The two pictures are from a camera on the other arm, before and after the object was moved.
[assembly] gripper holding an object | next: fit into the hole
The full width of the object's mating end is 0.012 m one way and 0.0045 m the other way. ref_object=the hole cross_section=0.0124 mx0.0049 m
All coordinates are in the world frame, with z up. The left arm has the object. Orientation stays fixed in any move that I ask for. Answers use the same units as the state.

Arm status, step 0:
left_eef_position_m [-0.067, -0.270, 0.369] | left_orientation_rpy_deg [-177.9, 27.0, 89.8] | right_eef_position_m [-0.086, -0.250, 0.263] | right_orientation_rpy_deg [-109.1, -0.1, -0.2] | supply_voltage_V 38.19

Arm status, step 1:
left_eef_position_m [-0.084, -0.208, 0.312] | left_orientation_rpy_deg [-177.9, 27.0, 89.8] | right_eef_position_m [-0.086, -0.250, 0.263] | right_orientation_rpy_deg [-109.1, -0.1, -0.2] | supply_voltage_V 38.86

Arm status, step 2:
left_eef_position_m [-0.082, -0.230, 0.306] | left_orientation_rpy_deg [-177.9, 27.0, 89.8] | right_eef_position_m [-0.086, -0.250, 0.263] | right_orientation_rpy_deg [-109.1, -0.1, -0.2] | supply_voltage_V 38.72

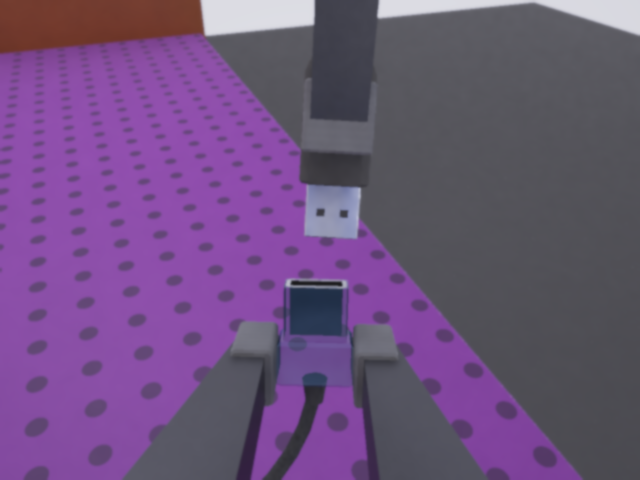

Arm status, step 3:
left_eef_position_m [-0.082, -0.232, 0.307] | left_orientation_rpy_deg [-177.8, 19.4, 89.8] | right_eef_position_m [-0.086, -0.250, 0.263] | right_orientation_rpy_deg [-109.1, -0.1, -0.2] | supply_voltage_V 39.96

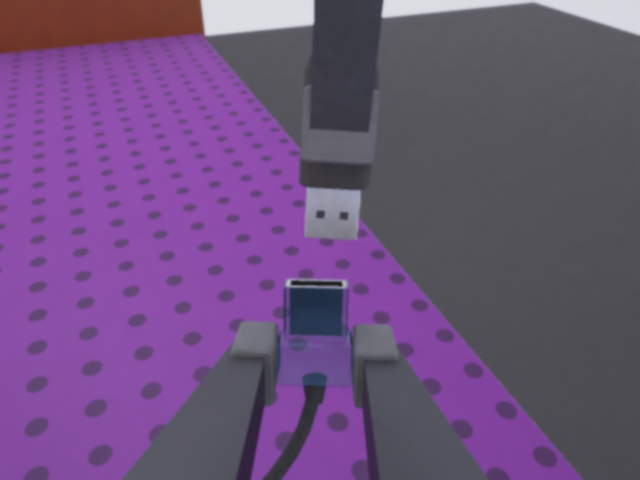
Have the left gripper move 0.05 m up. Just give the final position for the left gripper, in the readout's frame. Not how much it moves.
[-0.082, -0.232, 0.357]
